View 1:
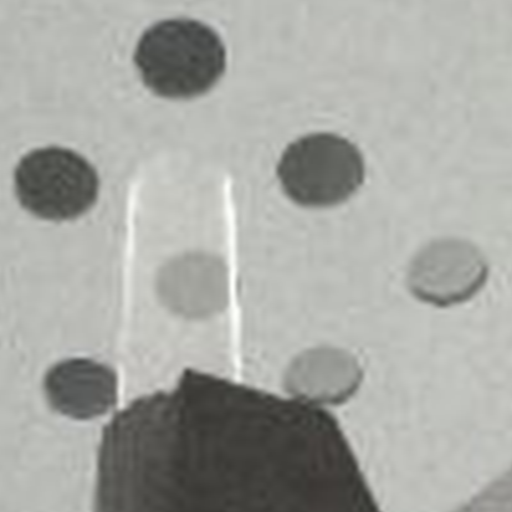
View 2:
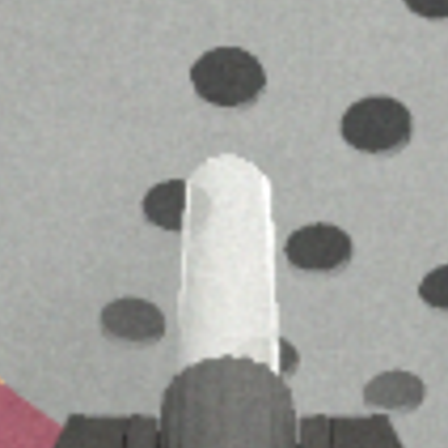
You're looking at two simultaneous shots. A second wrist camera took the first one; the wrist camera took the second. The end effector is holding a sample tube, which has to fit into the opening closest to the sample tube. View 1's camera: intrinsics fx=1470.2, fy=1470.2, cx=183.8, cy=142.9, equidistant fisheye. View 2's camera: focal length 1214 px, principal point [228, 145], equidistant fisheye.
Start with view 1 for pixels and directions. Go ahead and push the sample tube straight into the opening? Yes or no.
Yes. It's lined up and straight, so guide it straight in.
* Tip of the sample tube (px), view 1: [180, 190]
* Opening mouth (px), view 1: [180, 59]
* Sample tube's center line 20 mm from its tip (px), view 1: [179, 333]
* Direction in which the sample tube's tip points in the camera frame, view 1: [0.00, -0.50, 0.87]
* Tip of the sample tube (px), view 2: [227, 188]
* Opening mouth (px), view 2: [227, 80]
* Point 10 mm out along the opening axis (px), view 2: [227, 121]
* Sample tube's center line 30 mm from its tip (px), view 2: [227, 382]
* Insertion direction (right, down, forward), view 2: [0.00, -0.50, 0.87]
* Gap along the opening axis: 0.0244 m
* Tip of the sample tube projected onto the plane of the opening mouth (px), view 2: [227, 80]
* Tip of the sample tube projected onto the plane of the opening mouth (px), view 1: [180, 60]
